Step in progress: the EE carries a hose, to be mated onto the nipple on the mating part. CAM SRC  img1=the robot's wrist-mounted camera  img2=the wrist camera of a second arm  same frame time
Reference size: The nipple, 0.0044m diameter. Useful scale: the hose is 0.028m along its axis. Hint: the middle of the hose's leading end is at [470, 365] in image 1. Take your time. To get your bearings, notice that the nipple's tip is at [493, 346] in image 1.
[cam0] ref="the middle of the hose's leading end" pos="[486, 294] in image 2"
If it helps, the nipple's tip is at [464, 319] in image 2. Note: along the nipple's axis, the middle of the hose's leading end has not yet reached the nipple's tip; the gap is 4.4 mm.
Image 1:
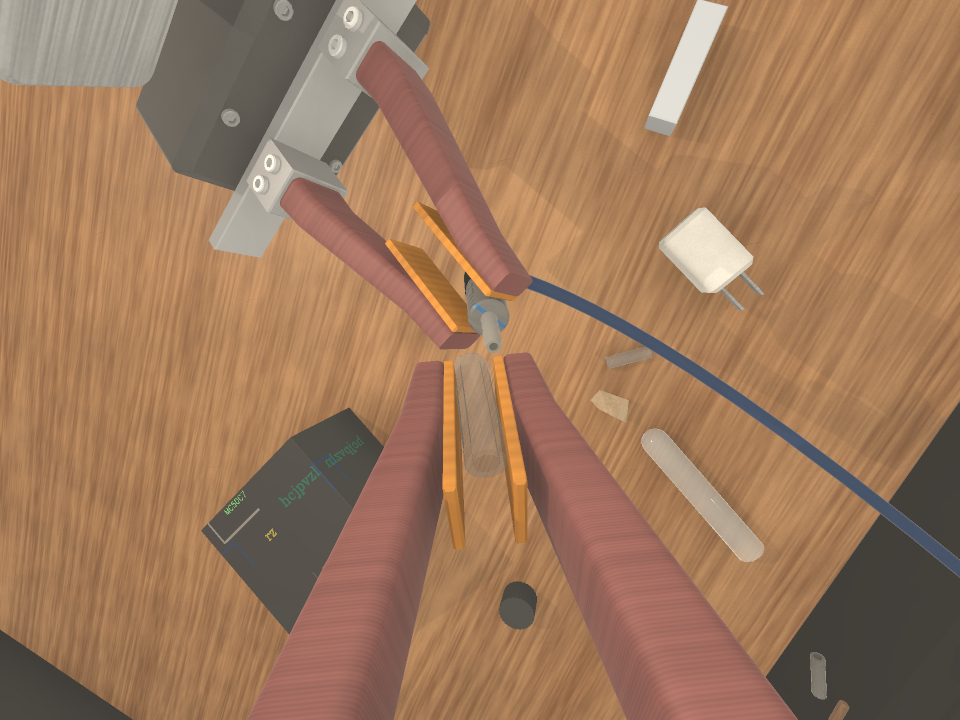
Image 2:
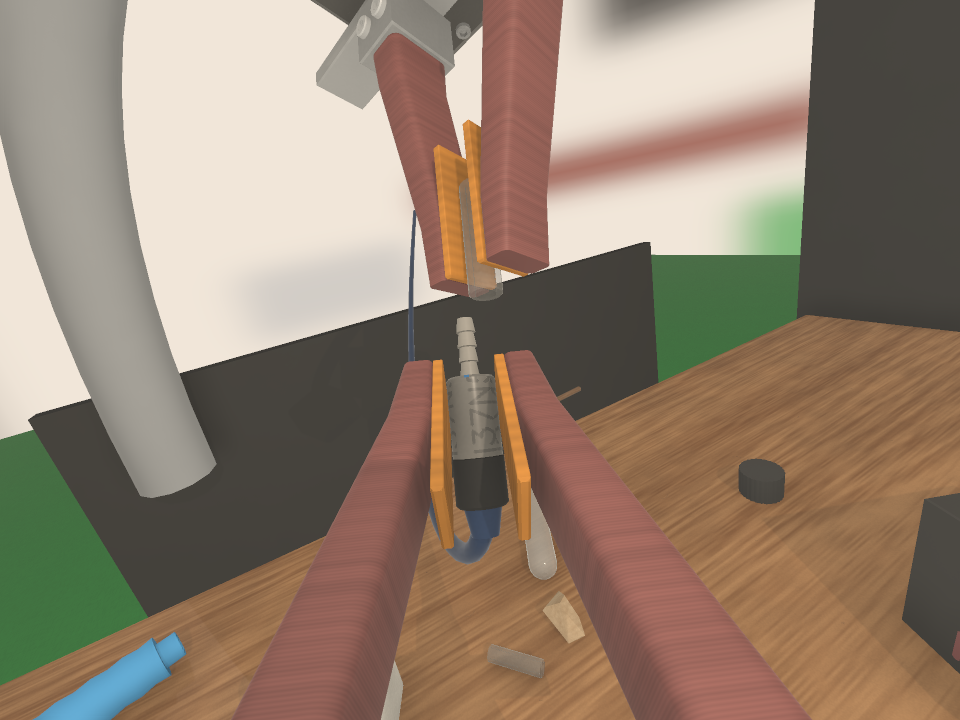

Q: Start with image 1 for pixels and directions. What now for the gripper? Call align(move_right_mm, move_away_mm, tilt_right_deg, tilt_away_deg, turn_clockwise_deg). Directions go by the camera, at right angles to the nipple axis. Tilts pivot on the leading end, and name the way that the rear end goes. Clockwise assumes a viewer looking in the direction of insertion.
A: align(5.9, -1.6, -3, -4, 0)
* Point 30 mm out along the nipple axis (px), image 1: [509, 436]
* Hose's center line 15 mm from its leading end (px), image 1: [478, 411]
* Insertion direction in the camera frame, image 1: [-0.06, -0.56, 0.83]
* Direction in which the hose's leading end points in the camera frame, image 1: [-0.12, -0.61, 0.79]
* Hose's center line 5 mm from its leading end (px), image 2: [483, 274]
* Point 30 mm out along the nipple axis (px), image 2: [452, 200]
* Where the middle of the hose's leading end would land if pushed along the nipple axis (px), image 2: [488, 313]
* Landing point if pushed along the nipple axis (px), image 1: [469, 355]

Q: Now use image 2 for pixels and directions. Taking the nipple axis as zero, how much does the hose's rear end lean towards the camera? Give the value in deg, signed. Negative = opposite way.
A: -5
